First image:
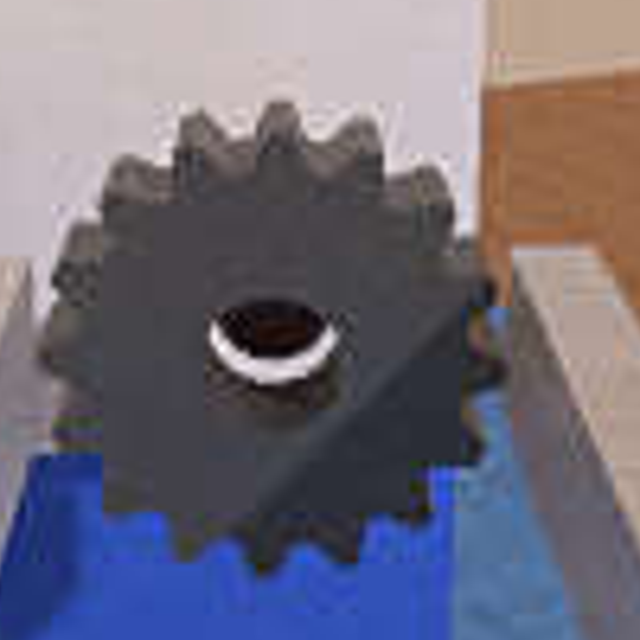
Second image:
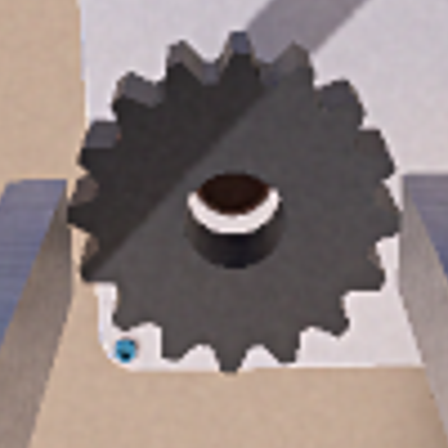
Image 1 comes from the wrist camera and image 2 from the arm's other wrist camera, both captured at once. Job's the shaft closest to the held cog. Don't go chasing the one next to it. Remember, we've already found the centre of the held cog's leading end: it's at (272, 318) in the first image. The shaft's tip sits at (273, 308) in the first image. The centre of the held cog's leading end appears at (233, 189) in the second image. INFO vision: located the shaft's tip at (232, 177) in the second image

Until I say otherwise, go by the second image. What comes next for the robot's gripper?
It's lined up and straight, so guide it straight on.
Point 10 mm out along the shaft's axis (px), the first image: (272, 336)
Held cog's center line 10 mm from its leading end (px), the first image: (272, 348)
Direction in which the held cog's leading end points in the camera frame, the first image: [0.01, -0.40, 0.91]
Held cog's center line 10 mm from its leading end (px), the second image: (234, 208)
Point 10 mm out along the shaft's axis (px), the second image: (233, 196)
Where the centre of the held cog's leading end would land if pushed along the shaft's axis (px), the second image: (232, 180)
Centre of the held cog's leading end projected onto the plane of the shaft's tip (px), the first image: (272, 304)
